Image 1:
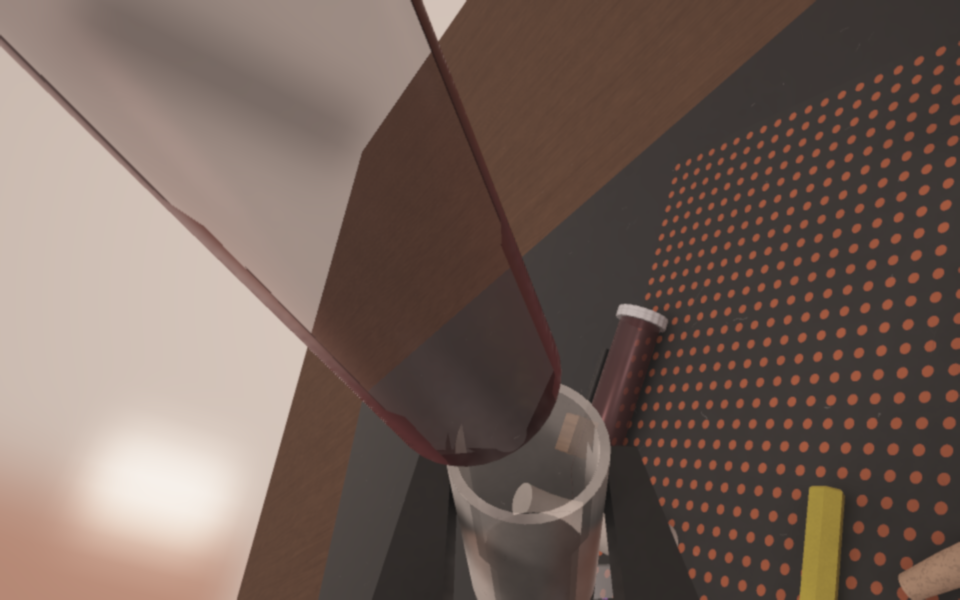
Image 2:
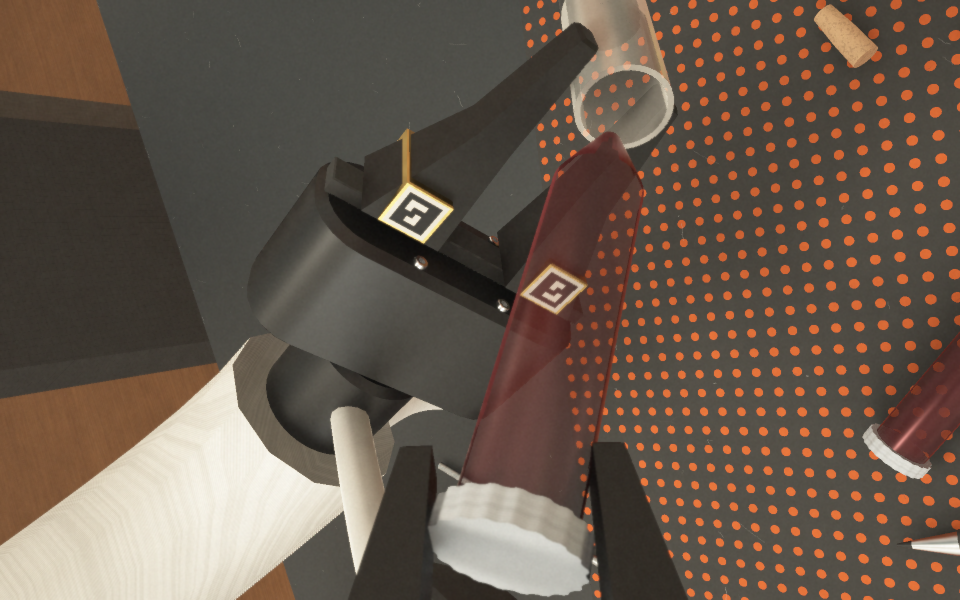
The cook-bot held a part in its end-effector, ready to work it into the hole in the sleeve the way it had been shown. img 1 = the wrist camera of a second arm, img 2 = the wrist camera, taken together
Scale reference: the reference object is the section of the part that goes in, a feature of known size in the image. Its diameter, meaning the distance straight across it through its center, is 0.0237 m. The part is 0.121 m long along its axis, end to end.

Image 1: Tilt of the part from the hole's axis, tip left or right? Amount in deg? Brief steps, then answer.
Tip at (507, 433)
50 mm back along its center line: (395, 262)
If it were straight, that would be at (486, 185)
The difference has a component of 92.6 px left
At about 9.81 px/mm, that's 92.6 / 9.81 = 9.4 mm
Its tail end leans asin(9.4 / 50) = 11° that way, so its tip points right
Final answer: Right, 11°
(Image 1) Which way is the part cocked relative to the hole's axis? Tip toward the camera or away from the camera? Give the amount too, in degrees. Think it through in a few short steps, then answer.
Tip at (507, 433)
50 mm back along its center line: (395, 262)
If it were straight, that would be at (486, 185)
The difference has a component of 58.3 px toward the camera
At about 6.81 px/mm, that's 58.3 / 6.81 = 8.6 mm
Its tail end leans asin(8.6 / 50) = 10° that way, so its tip points away from the camera
Final answer: Away, 10°
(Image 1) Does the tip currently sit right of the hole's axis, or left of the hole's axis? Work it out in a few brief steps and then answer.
Tip at (507, 433), hole at (527, 445)
Gap along the axis ≈ 12.1 mm
Pushed straight in, it lands at (510, 471)
Its miss has a component of 17.8 px left
Scale that way ≈ 5.96 px/mm
Offset = 17.8 / 5.96 = 3.0 mm
Final answer: Left
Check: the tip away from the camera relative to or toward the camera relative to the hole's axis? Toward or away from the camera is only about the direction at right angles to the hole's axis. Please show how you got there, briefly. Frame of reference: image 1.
Image 1: tip at (507, 433), hole at (527, 445)
Image 2: tip at (609, 140), hole at (623, 108)
Let g be the gap along the axis, d the offset away from image 1's camera, and s the offset to the right in image 1
s ≈ -3.0 mm
In image 1 it looks 2.0 mm out along the axis: 0.5 g + 0.87 d + 0.02 s = 2.0
In image 2 it looks 7.2 mm out along the axis: 0.57 g - 0.49 d + 0.66 s = 7.2
Solving: g = 12.1 mm, d = -4.6 mm
Final answer: Toward
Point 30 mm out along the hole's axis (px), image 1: (521, 337)
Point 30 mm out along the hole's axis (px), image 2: (638, 176)
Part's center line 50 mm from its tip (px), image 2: (577, 270)
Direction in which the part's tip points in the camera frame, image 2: [0.26, -0.74, 0.63]
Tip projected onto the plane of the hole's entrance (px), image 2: (604, 114)
